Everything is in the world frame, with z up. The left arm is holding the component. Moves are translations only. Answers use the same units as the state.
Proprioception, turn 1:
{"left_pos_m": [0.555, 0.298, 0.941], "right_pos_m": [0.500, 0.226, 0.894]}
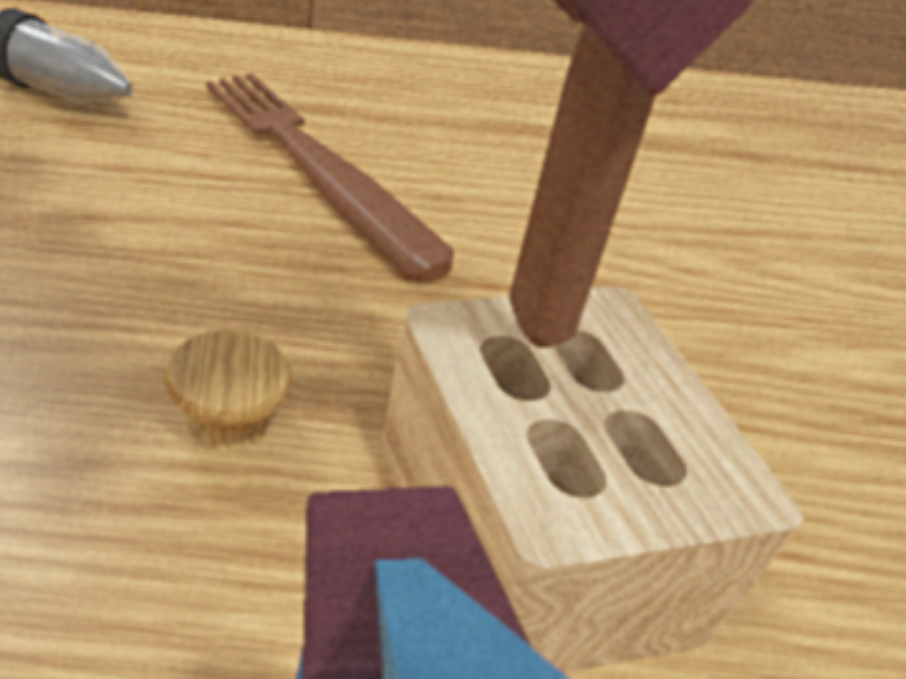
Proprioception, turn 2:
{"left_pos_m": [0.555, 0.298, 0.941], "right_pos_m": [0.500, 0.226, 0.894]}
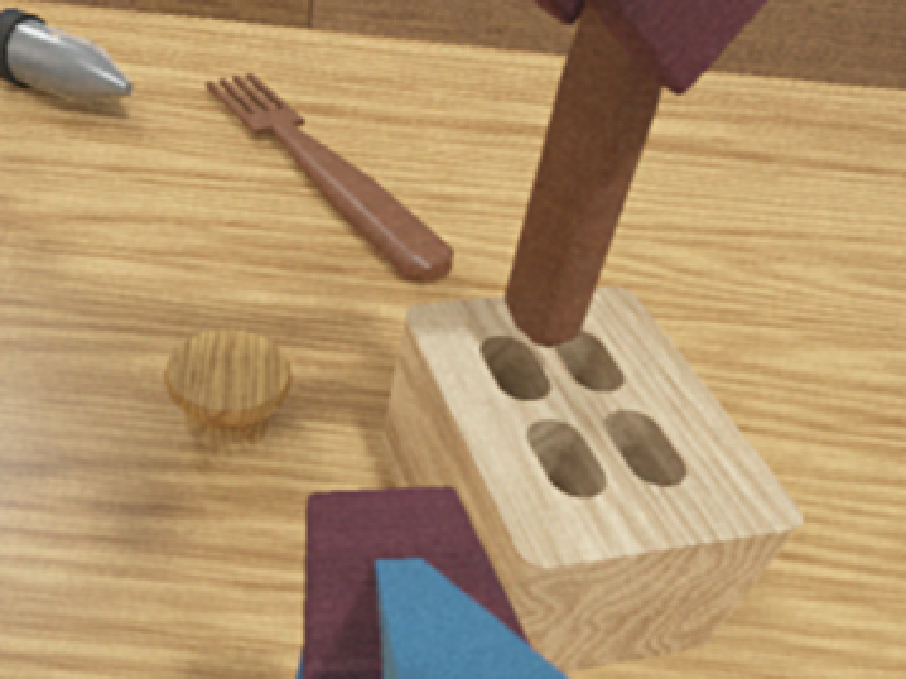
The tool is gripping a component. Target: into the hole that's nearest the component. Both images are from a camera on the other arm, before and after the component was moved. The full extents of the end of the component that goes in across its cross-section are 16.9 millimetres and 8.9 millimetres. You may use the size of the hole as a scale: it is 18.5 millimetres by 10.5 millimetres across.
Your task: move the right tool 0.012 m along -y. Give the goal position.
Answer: [0.500, 0.214, 0.894]
